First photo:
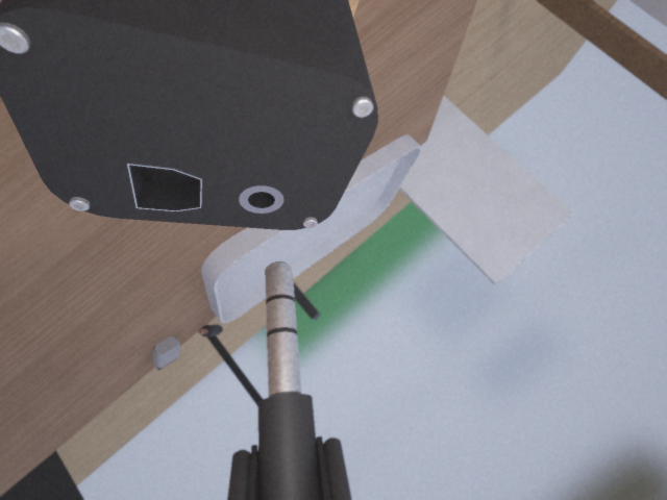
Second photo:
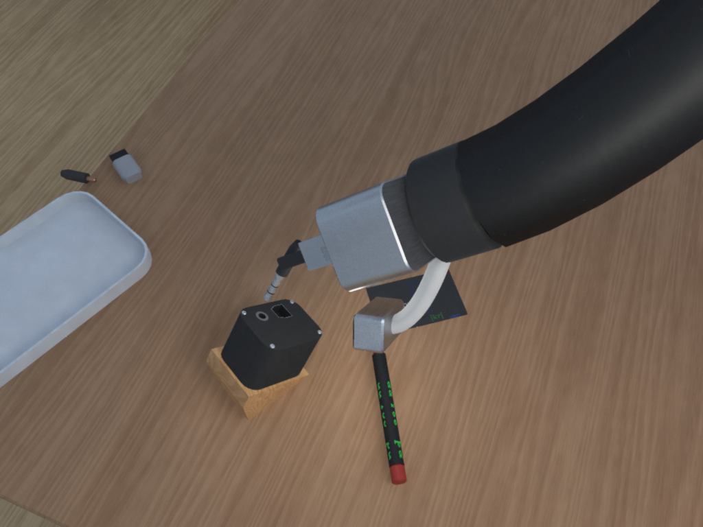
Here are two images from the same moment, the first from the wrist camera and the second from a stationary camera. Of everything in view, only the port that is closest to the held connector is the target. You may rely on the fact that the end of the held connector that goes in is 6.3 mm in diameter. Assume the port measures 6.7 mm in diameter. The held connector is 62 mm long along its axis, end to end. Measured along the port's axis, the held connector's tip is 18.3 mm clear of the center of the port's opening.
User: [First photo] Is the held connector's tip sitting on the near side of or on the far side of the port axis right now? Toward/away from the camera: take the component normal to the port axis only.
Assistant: far side

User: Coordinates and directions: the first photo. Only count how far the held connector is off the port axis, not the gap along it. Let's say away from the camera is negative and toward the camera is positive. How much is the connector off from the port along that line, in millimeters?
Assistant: -1.8 mm

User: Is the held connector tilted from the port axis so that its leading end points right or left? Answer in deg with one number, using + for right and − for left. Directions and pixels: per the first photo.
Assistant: 0.2

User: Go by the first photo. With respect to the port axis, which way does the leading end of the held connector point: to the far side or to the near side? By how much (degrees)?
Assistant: far side, 3.1°

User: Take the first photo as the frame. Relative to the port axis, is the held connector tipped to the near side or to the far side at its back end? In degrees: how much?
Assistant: near side, 3.1°
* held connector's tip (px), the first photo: (278,266)
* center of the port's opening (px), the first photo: (261,200)
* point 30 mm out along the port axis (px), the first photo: (265,311)
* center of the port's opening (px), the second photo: (262,316)
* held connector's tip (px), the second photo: (266,299)
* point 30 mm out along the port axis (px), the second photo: (275,289)
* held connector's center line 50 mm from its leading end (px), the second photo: (292,254)
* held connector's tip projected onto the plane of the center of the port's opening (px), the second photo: (258,316)
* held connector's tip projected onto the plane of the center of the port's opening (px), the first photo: (275,204)
